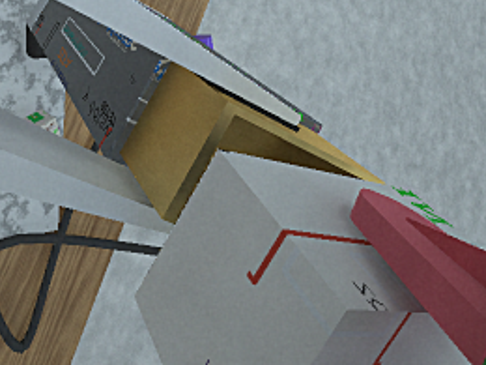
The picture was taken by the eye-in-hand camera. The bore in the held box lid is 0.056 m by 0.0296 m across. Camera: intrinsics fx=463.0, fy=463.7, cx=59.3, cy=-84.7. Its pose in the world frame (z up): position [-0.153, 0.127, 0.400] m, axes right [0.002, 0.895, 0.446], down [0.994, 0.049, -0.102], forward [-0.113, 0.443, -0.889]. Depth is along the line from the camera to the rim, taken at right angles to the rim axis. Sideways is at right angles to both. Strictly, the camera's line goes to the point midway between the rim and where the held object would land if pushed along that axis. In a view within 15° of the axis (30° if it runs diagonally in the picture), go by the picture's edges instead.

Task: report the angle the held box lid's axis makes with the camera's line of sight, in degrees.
64°
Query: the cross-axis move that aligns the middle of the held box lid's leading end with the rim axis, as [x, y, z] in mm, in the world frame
[-1.0, 6.4, 1.4]
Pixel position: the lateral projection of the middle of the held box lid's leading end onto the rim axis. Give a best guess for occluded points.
(311, 228)
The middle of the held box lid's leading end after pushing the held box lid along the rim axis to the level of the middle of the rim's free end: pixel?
(258, 208)
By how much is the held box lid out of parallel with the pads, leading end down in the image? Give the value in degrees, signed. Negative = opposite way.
-8
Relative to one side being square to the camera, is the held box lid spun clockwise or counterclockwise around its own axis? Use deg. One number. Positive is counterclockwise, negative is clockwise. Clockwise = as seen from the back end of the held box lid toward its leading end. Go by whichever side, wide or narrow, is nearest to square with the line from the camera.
+29
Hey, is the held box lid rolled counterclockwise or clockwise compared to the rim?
Counterclockwise
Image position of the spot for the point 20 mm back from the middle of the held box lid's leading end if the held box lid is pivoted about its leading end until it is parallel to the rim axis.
(373, 332)
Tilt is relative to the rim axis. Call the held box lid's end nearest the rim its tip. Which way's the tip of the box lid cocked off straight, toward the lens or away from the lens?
Toward
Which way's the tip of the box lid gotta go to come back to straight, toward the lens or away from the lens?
Away
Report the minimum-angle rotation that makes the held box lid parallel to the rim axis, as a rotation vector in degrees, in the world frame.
[2, -9, -2]
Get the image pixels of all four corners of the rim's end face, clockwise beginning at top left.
(227, 101), (386, 183), (330, 285), (161, 219)
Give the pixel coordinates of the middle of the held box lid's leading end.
(285, 237)
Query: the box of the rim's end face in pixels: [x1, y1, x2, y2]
[161, 101, 386, 285]
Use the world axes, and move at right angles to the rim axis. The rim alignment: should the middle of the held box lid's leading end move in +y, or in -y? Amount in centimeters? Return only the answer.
+y, 0.64 cm
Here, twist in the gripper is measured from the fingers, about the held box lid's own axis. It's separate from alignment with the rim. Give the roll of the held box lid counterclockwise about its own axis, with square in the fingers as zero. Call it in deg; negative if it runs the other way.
0
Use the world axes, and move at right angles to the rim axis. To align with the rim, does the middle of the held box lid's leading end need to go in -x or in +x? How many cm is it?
-x, 0.10 cm
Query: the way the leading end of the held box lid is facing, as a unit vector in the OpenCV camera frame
[-0.28, -0.28, 0.92]
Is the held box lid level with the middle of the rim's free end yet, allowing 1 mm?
No
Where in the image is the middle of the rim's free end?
(282, 200)
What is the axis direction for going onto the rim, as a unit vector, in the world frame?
[-0.23, 0.18, -0.96]
